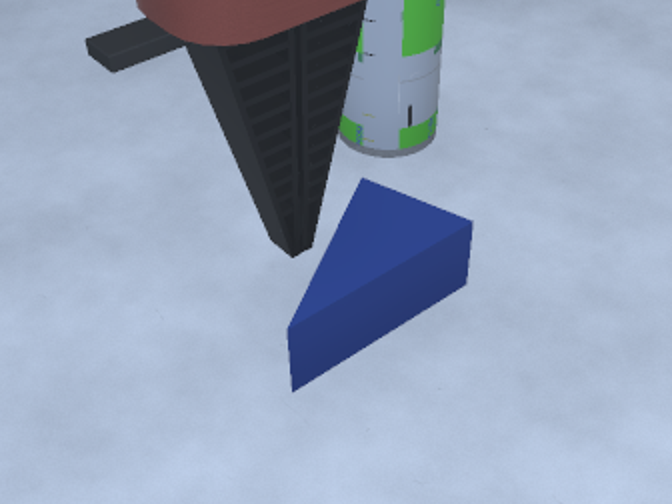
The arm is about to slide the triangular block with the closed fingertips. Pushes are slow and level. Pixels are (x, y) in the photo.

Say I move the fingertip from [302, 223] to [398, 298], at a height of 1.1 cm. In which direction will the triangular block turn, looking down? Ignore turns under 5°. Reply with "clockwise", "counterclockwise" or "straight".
clockwise
